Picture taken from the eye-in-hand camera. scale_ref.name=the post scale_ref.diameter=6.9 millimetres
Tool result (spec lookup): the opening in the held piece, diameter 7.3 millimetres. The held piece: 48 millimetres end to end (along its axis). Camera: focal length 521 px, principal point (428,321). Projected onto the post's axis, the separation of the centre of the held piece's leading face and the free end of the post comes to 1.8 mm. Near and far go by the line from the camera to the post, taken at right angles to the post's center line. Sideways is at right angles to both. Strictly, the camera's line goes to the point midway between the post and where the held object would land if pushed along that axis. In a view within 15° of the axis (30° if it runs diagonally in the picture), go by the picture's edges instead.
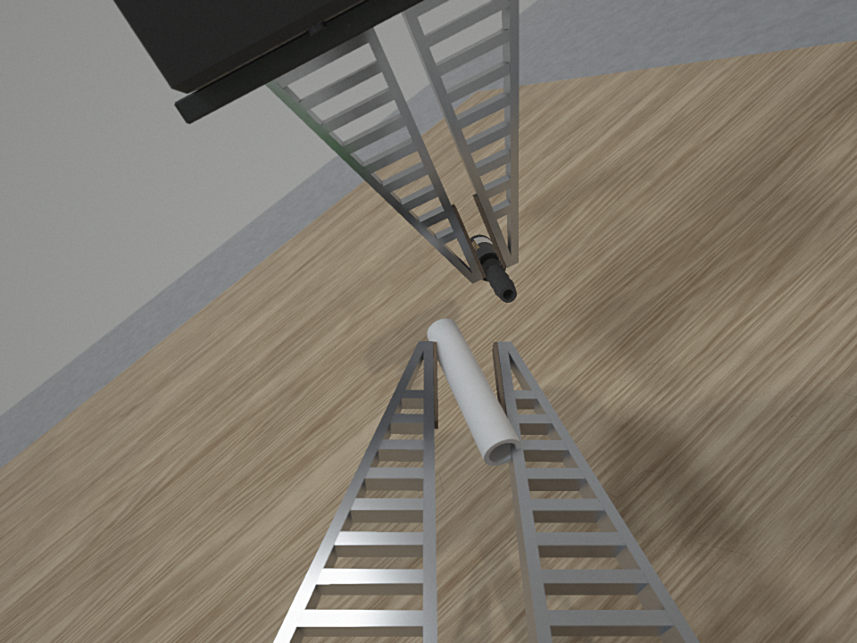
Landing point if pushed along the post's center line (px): (441,328)
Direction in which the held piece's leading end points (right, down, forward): [-0.29, -0.61, 0.74]
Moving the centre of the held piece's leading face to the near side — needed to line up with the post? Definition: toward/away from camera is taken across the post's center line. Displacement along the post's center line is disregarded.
Yes
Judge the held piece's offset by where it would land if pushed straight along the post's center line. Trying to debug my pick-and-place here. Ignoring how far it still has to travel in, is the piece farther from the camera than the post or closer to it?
Farther
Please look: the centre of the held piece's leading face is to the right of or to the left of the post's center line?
Left
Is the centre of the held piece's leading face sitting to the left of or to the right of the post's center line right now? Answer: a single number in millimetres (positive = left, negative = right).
23
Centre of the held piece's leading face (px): (442,330)
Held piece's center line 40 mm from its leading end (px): (490,427)
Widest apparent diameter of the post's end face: 18 px
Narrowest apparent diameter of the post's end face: 16 px
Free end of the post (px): (508,294)
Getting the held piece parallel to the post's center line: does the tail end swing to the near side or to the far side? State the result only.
Near side
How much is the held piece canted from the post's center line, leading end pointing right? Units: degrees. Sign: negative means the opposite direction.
-5
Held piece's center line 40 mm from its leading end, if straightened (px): (459,398)
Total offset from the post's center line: 23 mm
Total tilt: 20°
